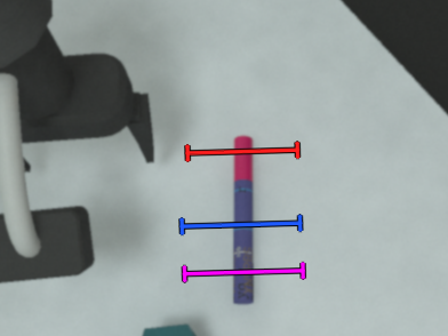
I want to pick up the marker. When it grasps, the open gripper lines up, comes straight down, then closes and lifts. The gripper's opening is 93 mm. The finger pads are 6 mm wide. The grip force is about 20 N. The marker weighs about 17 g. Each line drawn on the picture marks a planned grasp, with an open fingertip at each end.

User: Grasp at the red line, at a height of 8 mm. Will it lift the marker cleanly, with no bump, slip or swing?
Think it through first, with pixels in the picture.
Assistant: Open fingertips: (187, 153) and (297, 150)
Way in: clear.
The fingers overlap it by 8 mm from their tips.
Width at the pads: 15 mm
Once gripped, the pads press on it head-on.
Weight: about 17 g
Center of mass: (243, 216), 59 mm horizontally from the middle of where it's gripped
The pads can hold that.
Answer: Yes
